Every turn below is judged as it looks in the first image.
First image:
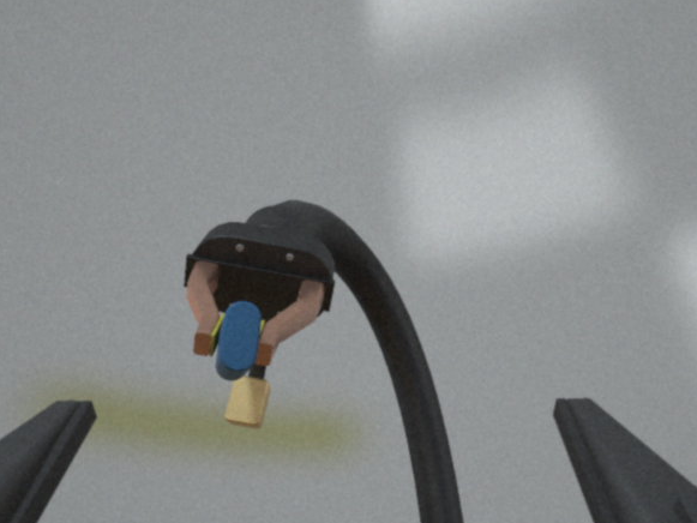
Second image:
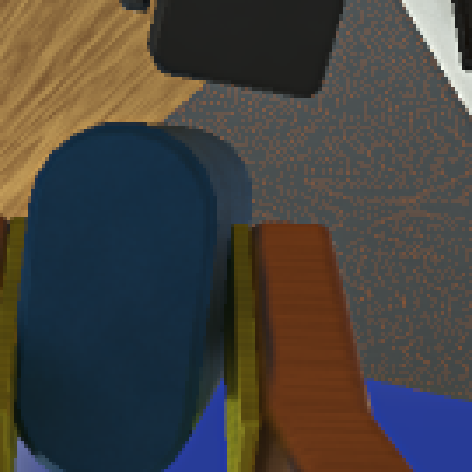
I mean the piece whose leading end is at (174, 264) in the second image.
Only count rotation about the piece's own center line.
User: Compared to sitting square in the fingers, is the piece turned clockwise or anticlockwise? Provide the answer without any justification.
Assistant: anticlockwise
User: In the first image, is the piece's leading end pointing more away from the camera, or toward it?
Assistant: toward
